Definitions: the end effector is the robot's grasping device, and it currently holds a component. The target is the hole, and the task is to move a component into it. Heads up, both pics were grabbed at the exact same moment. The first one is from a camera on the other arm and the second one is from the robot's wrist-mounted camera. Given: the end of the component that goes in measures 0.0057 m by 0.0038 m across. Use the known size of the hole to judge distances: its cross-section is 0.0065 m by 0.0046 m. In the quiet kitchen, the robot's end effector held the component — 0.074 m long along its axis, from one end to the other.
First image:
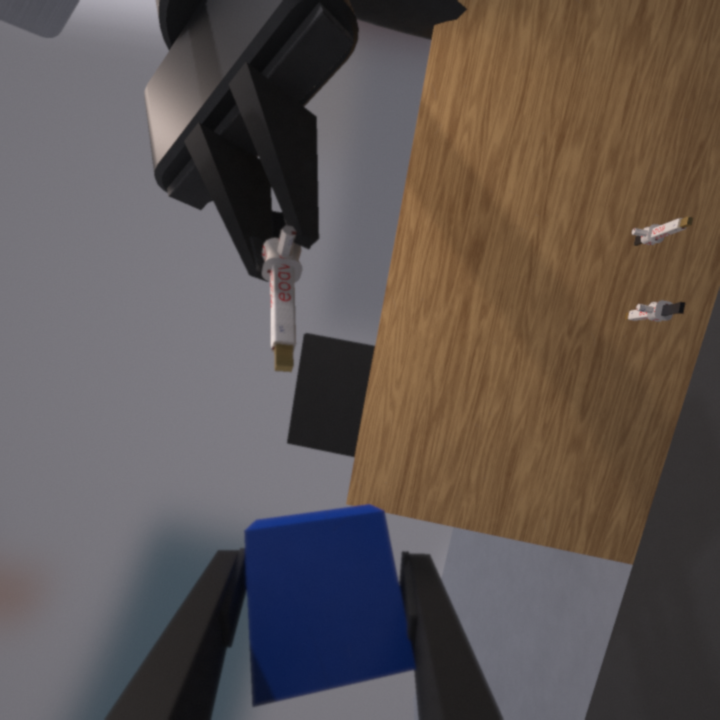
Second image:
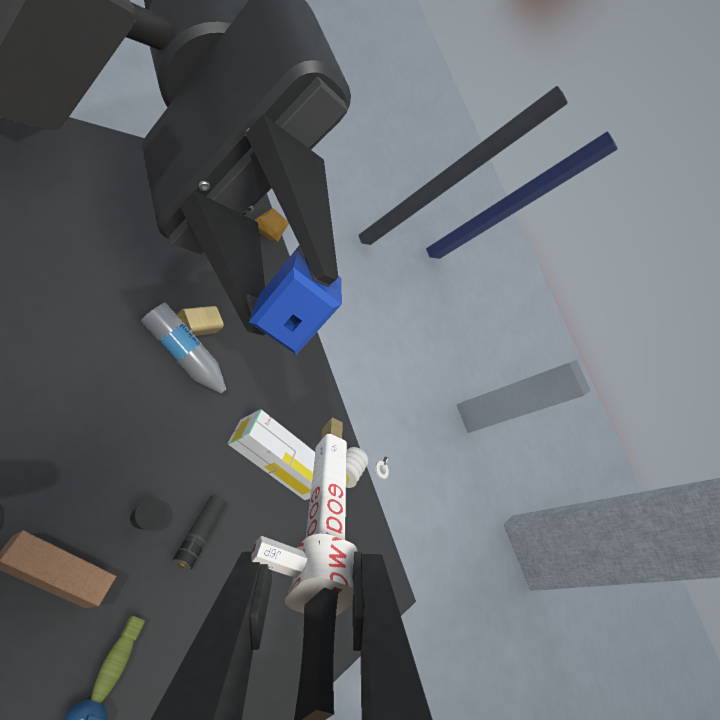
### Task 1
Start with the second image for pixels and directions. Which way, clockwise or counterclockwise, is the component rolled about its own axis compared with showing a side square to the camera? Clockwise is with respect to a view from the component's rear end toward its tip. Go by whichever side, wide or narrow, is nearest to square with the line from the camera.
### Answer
Clockwise
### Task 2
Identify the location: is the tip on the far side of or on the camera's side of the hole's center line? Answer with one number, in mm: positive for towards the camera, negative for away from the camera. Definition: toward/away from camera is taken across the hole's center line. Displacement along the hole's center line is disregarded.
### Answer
-7
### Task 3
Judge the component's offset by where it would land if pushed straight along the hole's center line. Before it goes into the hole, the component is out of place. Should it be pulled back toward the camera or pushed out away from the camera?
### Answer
Pulled back
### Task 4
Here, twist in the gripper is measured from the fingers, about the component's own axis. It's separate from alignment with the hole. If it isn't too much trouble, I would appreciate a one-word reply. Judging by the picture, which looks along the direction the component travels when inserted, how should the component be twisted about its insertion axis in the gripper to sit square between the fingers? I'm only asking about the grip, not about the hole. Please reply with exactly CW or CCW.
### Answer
CCW
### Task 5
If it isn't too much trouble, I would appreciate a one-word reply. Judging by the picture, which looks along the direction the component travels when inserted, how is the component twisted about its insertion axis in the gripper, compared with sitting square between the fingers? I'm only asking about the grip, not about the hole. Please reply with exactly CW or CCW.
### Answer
CW
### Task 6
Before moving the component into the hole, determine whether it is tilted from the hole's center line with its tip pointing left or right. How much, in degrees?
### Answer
Right, 1°
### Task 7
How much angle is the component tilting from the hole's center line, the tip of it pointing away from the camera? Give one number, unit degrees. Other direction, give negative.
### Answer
-4
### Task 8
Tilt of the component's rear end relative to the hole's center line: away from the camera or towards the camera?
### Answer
Away
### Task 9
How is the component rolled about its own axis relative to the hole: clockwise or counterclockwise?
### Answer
Counterclockwise
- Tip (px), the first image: [284, 368]
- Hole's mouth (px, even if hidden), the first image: [322, 521]
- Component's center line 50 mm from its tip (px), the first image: [282, 257]
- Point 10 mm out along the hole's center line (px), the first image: [317, 479]
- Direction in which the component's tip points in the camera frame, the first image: [0.10, 0.84, -0.54]
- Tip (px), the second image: [332, 425]
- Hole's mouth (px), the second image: [292, 323]
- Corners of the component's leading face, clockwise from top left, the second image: [331, 416], [342, 421], [332, 433], [322, 428]
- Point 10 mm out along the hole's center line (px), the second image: [290, 335]
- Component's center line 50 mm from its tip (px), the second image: [321, 585]
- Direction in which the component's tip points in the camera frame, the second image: [-0.01, -0.57, 0.82]
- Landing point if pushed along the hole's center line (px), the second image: [334, 342]
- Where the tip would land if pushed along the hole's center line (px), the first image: [302, 539]
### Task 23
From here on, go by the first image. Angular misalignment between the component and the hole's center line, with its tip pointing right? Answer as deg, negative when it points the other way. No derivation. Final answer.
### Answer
-4
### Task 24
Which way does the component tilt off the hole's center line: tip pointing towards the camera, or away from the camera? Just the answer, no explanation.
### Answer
Towards
